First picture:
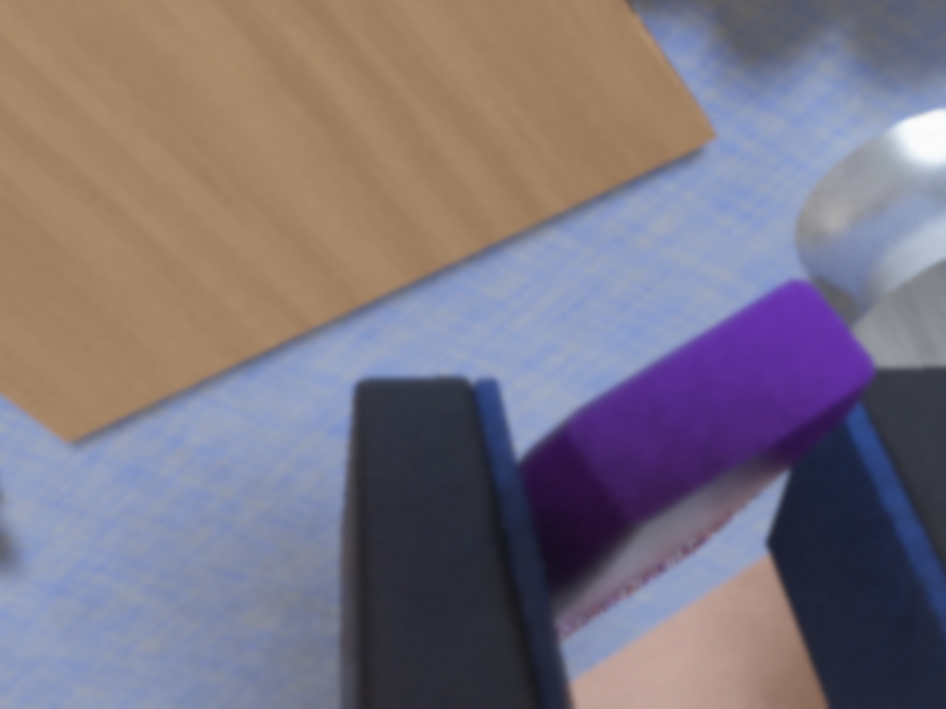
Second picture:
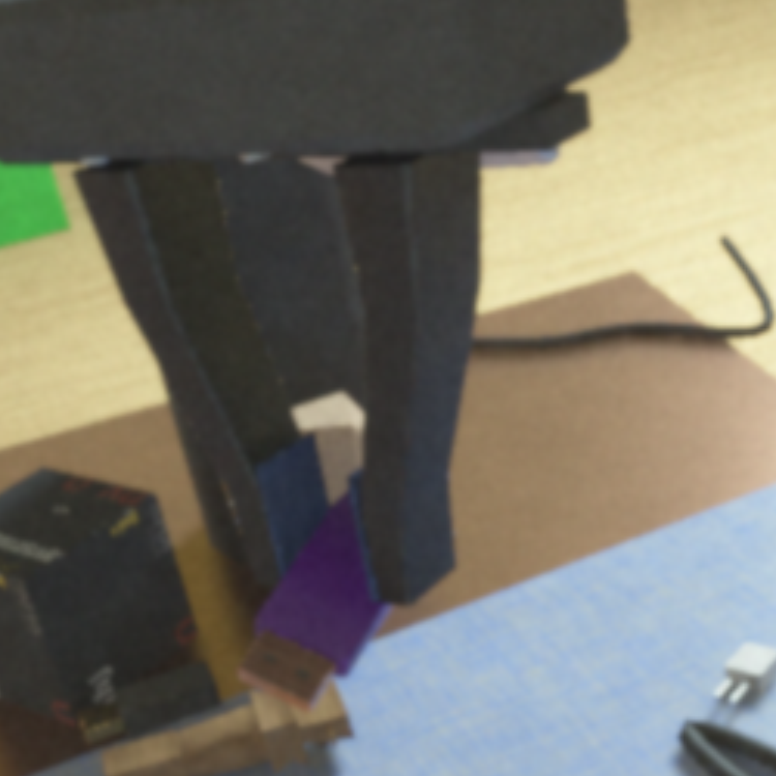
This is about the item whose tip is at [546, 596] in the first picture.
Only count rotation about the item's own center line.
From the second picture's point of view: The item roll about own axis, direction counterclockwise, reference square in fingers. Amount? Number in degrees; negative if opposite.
-27
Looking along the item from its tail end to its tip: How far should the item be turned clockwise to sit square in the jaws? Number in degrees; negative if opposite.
27
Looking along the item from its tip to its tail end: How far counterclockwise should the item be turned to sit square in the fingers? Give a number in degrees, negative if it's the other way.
27
